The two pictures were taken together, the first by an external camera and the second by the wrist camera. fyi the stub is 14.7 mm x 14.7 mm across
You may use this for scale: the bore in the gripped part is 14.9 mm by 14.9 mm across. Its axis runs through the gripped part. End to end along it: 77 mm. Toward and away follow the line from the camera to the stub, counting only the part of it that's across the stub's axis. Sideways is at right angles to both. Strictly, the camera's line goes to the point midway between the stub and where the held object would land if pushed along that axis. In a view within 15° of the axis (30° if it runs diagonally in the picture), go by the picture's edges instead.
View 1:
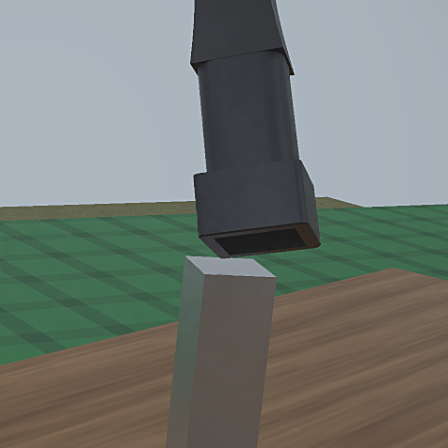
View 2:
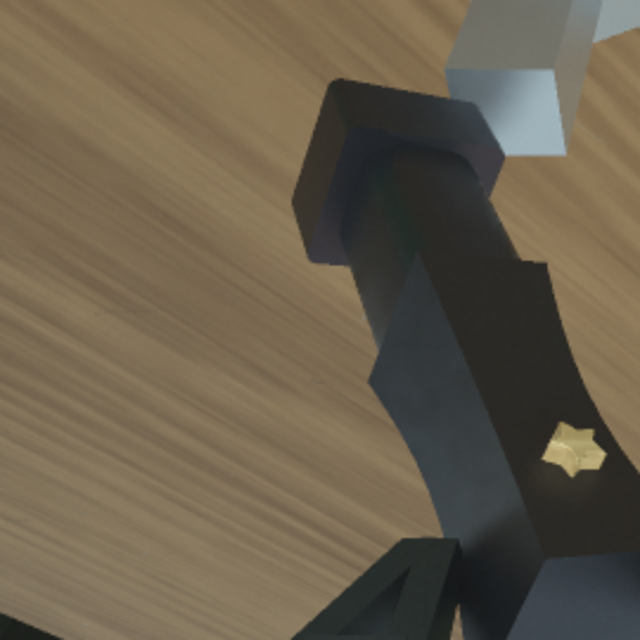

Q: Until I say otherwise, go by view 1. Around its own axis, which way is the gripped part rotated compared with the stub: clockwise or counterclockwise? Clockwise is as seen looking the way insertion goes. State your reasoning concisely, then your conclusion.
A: Across its leading end, its midline runs from (208, 248) to (315, 235)
Matched to the stub, that would run from (209, 242) to (311, 242)
So it's rolled about 29° clockwise
Answer: Clockwise
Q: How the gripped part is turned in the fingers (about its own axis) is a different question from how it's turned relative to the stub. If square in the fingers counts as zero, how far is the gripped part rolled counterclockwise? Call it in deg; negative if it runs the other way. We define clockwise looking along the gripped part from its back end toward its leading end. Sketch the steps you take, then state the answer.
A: Across its leading end, its midline runs from (208, 248) to (315, 235)
Square in the fingers, that would run from (209, 242) to (312, 242)
So it's rolled about 28° clockwise
Answer: -28
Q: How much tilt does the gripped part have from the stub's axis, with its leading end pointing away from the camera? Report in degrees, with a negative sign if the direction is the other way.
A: -26
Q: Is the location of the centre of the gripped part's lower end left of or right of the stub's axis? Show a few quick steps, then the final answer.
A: Leading end at (261, 242), stub at (229, 266)
Gap along the axis ≈ 8.5 mm
Pushed straight on, it lands at (256, 285)
Its miss has a component of 28.4 px right
Scale that way ≈ 5.19 px/mm
Offset = 28.4 / 5.19 = 5.5 mm
Answer: Right
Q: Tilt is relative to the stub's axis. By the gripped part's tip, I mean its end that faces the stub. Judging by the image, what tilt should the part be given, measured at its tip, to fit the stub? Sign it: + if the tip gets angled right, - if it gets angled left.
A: -11°
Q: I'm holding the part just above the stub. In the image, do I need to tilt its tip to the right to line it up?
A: No
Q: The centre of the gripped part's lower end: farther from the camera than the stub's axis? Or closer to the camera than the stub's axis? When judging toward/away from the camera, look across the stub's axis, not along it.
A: Closer
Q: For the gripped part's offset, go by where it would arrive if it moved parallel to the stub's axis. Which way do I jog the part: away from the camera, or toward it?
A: away
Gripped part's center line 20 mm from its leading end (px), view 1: (250, 143)
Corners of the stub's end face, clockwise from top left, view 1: (185, 255), (252, 258), (276, 277), (204, 274)
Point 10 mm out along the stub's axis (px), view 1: (234, 218)
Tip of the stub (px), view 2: (506, 113)
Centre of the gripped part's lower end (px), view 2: (386, 154)
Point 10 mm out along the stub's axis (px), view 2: (492, 159)
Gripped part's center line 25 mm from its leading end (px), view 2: (433, 265)
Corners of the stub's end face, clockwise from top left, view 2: (443, 69), (553, 70), (566, 155), (463, 154)
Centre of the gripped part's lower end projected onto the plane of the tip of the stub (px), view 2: (403, 116)
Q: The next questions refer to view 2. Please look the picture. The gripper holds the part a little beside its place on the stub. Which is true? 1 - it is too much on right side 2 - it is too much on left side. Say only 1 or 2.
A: 2
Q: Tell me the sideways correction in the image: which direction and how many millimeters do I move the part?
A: Right, 12.8 mm
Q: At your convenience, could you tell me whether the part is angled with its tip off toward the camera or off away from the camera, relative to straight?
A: Away
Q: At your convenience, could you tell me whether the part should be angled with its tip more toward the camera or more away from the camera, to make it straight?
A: Toward
